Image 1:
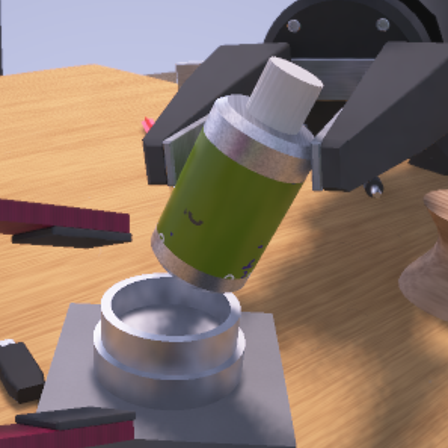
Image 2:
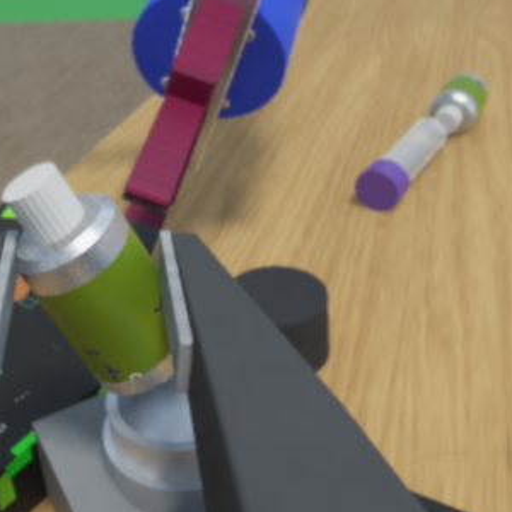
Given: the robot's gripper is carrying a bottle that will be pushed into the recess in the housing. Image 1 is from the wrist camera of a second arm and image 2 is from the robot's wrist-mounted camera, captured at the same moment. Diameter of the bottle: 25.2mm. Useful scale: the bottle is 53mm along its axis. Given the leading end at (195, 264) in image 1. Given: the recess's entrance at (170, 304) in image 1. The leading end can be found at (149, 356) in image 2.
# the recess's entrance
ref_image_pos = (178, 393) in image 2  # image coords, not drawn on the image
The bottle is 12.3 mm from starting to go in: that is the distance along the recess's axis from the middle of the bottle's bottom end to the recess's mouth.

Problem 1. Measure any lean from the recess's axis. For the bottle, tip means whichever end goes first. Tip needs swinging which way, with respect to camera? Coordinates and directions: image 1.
Toward the camera.

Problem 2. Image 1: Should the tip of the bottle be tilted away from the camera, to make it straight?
No

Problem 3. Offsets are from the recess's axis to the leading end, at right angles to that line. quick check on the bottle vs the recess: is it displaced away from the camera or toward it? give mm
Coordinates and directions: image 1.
toward the camera, 1.8 mm

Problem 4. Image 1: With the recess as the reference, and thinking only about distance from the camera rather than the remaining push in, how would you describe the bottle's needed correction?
Further from the camera

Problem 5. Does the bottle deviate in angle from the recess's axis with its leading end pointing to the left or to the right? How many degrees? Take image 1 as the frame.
left, 20.9 degrees
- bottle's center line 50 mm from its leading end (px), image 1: (291, 82)
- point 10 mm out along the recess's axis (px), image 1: (172, 268)
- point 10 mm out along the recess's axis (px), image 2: (174, 359)
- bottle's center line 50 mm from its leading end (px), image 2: (35, 191)
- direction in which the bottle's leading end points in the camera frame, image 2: [0.48, 0.80, 0.37]
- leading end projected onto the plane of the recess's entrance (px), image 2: (155, 397)
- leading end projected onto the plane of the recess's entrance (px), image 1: (192, 309)
